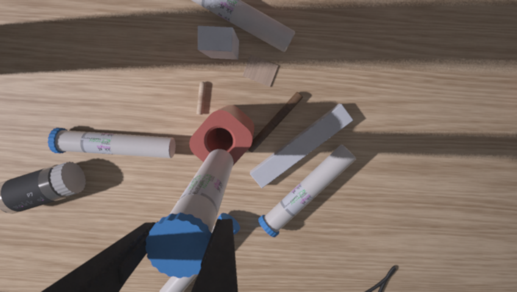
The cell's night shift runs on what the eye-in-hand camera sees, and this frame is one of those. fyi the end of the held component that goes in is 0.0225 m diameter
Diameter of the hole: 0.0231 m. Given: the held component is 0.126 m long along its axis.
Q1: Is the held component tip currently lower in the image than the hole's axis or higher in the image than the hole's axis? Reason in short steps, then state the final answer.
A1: Tip at (220, 161), hole at (219, 141)
Gap along the axis ≈ 8.4 mm
Pushed straight in, it lands at (221, 159)
Its miss has a component of 18.4 px down in the image
Scale that way ≈ 1.13 px/mm
Offset = 18.4 / 1.13 = 16.3 mm
Answer: lower

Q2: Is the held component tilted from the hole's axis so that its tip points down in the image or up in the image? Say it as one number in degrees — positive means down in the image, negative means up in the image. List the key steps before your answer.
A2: Tip at (220, 161)
50 mm back along its center line: (209, 183)
If it were straight, that would be at (209, 180)
The difference has a component of 3.4 px down in the image
At about 1.42 px/mm, that's 3.4 / 1.42 = 2.4 mm
Its rear end leans asin(2.4 / 50) = 3° that way, so its tip points up in the image
Answer: -3

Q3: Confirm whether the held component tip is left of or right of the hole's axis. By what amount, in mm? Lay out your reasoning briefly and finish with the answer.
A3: Tip at (220, 161), hole at (219, 141)
Gap along the axis ≈ 8.4 mm
Pushed straight in, it lands at (221, 159)
Its miss has a component of 1.4 px right
Scale that way ≈ 1.16 px/mm
Offset = 1.4 / 1.16 = 1.2 mm
Answer: 1.2 mm right

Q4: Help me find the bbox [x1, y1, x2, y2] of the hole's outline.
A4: [206, 127, 232, 154]

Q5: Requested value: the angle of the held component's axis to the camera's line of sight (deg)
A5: 19

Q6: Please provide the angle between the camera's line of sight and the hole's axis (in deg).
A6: 13

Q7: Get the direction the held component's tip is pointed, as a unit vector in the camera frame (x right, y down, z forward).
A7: [0.01, -0.24, 0.97]

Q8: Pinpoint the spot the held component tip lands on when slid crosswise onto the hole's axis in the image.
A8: (218, 143)
